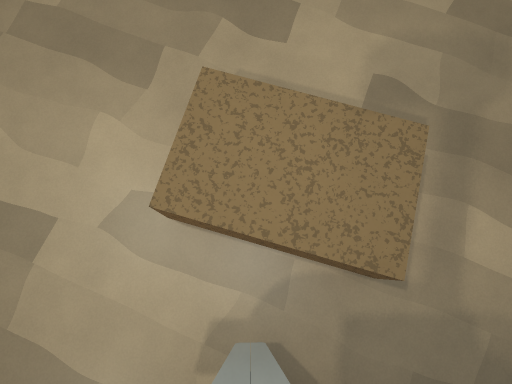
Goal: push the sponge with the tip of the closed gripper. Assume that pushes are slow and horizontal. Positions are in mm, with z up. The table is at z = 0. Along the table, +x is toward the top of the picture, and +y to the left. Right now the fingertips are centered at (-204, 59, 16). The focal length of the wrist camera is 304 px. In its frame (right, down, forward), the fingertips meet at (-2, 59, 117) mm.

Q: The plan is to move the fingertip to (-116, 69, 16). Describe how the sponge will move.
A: It slides, and turns clockwise by about 35° (seen from above).

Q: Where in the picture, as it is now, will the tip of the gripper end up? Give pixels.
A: (230, 134)

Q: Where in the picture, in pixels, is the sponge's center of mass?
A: (290, 174)
